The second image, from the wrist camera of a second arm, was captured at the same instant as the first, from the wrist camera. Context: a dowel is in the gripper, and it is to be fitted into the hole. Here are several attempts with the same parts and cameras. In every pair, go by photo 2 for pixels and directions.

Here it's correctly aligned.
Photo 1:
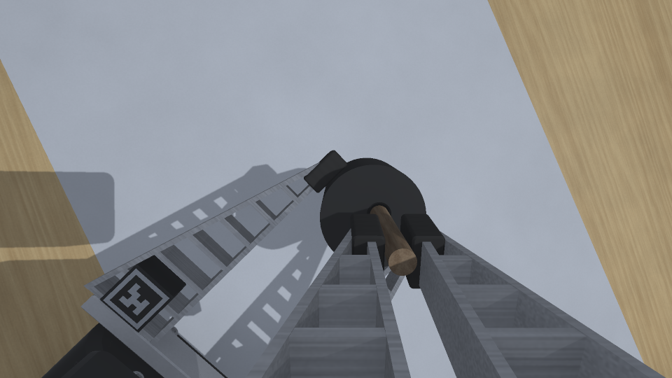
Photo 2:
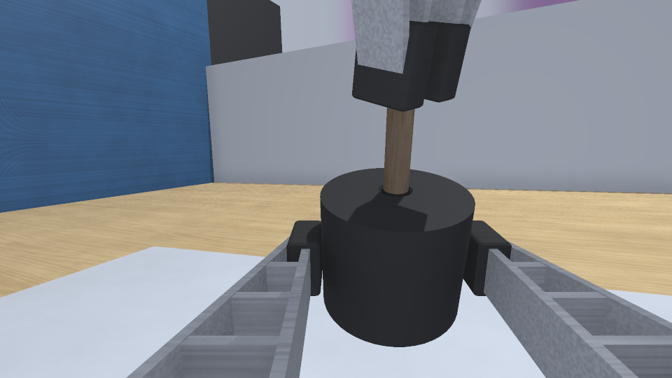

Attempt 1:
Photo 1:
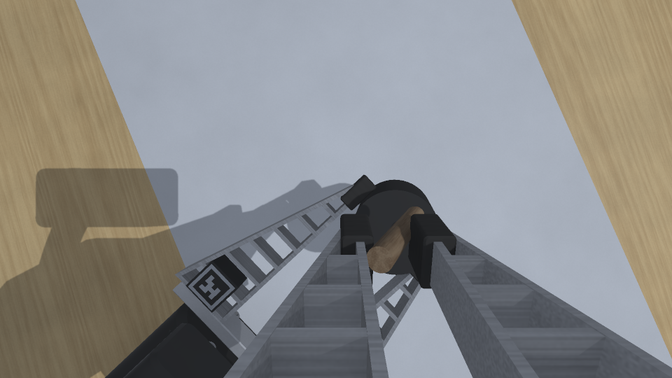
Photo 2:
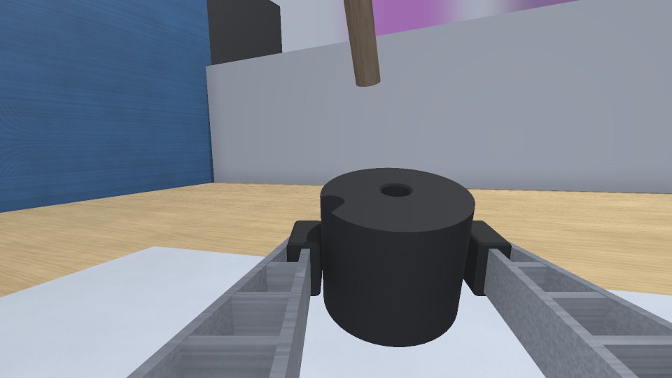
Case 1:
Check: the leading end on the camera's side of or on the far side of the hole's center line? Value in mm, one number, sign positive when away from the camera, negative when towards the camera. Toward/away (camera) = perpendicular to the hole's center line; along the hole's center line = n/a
10.4
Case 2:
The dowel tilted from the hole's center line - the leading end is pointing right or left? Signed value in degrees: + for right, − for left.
8
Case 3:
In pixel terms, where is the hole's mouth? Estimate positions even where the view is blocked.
[395, 189]

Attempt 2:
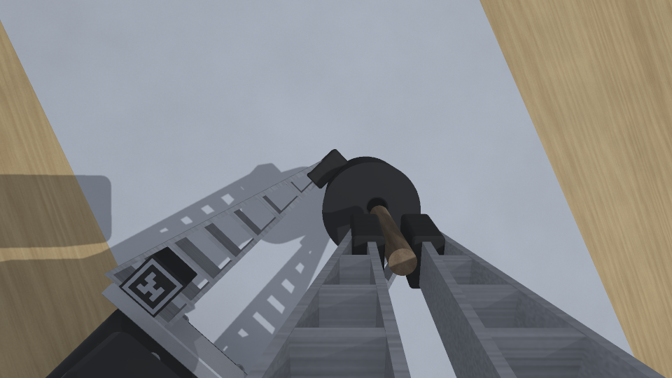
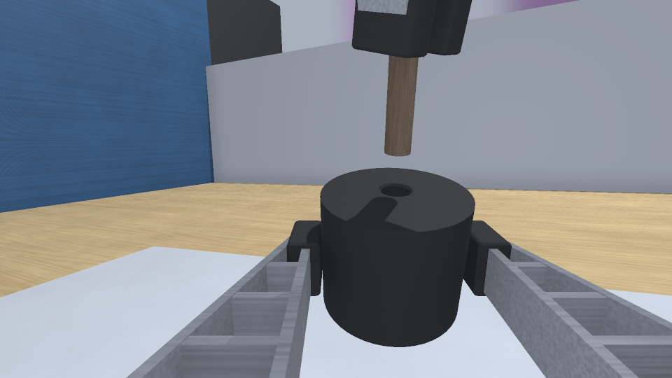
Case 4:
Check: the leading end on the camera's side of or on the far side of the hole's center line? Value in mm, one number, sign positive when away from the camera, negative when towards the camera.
-0.3
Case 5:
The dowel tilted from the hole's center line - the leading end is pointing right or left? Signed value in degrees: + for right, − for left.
0
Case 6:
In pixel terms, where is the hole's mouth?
[395, 189]

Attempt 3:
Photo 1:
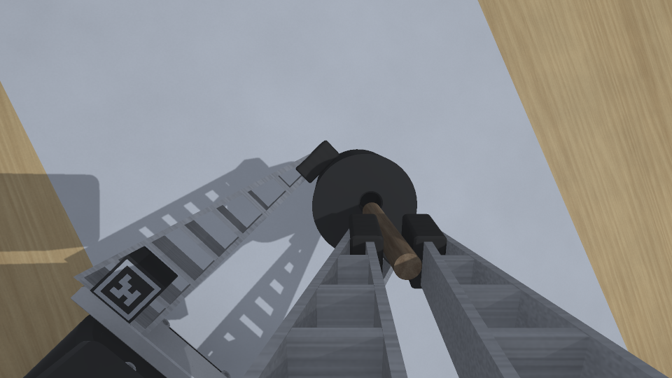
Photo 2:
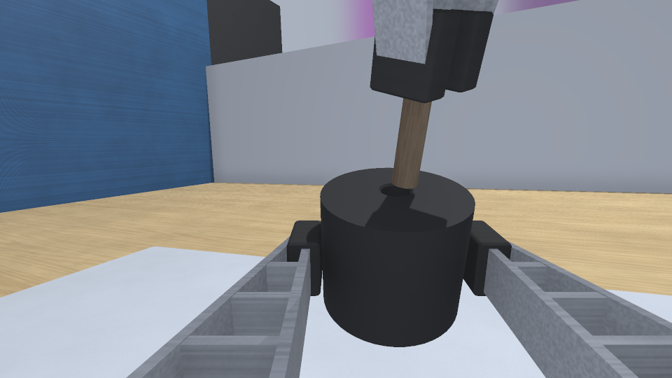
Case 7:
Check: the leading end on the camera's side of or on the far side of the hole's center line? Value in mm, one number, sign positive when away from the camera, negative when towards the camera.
-1.2
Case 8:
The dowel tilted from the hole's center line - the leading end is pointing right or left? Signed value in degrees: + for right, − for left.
-4
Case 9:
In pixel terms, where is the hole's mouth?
[395, 189]

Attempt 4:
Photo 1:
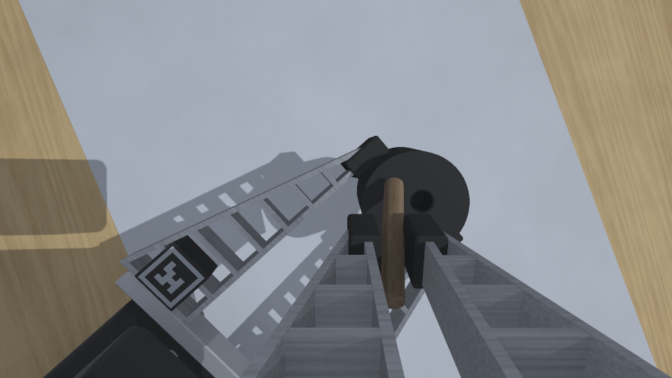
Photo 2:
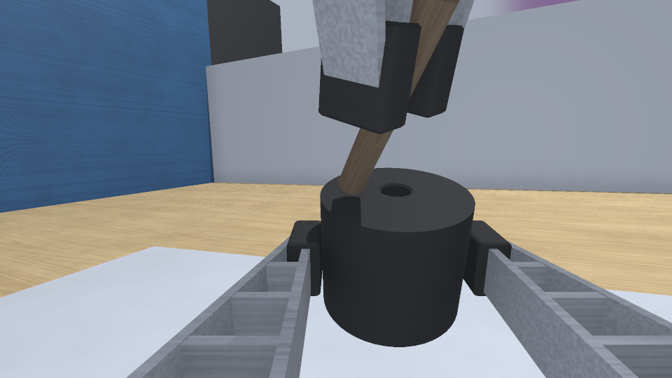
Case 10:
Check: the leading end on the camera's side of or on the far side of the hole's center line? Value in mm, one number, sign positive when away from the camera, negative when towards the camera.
-4.6
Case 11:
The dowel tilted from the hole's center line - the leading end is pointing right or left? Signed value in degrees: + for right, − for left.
-19
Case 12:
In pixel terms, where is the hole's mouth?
[395, 189]

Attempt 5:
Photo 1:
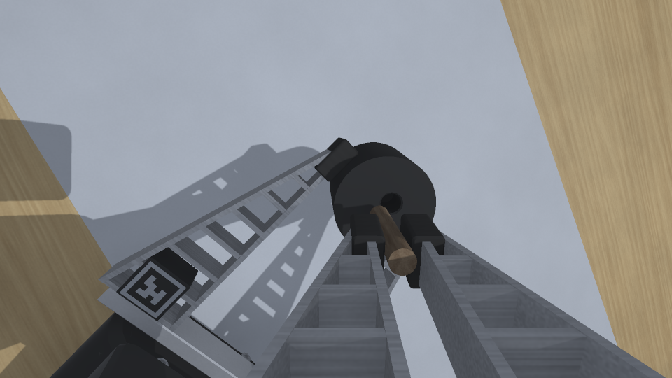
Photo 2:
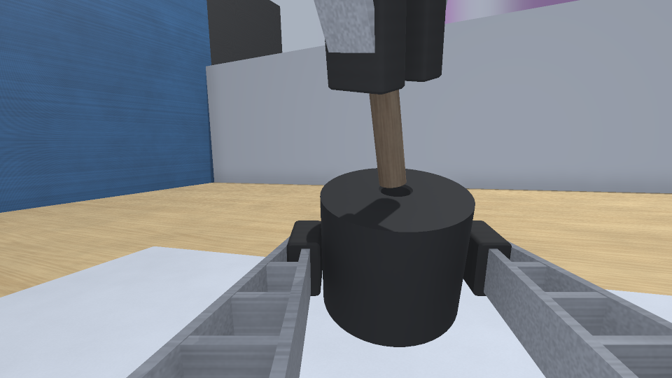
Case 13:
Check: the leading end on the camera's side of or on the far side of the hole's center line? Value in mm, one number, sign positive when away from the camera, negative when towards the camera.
-5.3
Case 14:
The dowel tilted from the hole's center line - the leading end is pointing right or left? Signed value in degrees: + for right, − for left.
8
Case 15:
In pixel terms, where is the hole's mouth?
[395, 189]
